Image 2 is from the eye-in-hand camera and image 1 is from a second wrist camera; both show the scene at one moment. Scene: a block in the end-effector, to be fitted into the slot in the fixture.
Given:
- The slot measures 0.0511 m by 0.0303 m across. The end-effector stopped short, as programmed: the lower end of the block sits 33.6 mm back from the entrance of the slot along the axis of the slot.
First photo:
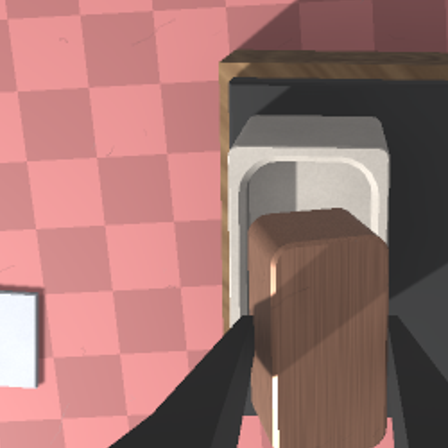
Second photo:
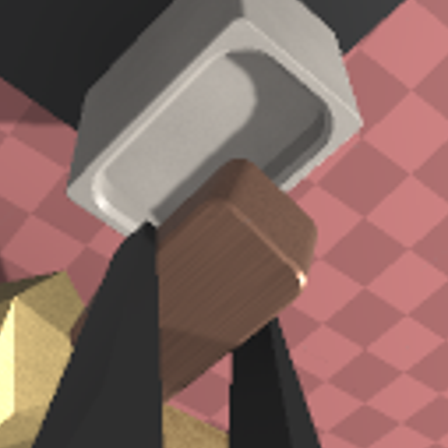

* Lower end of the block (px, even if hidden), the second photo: (205,261)
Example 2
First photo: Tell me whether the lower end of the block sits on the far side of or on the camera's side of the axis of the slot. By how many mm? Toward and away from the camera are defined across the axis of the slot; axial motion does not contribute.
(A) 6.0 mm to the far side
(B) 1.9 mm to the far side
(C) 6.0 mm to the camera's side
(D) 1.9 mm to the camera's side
D
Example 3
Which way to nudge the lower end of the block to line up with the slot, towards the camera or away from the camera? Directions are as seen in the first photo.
Away
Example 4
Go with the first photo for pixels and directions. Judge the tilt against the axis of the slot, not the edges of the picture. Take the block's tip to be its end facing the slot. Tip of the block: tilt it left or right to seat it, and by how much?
Right by 18°
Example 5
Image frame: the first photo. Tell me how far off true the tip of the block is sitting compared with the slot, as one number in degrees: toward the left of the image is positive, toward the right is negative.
18°
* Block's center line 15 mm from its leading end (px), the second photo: (187,299)
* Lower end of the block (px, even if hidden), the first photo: (302,311)
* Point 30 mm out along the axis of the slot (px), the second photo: (212,243)
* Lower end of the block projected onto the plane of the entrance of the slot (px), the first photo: (308,258)
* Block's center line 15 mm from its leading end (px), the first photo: (323,340)
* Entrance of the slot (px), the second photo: (210,159)
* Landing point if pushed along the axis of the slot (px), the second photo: (204,164)
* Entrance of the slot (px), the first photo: (308,265)
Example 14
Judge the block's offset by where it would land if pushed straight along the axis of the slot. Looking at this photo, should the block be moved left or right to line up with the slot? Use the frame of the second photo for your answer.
It should be moved right.
